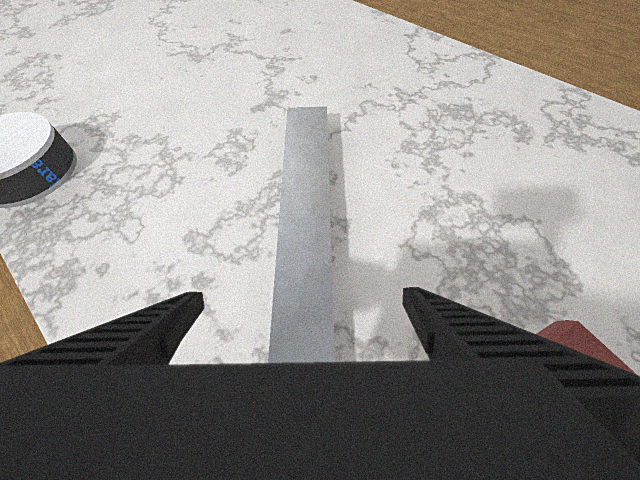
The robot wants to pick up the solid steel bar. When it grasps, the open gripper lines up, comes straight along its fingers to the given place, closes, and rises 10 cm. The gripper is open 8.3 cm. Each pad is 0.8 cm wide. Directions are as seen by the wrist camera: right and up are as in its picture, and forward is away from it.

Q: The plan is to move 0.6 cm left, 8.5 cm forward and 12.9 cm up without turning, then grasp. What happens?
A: The fingers miss it, and close on air.

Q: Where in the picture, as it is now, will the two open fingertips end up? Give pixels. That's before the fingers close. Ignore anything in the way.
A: [239, 88] and [361, 85]

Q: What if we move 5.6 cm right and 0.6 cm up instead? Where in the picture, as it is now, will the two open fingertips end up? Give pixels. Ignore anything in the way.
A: [336, 285] and [536, 281]
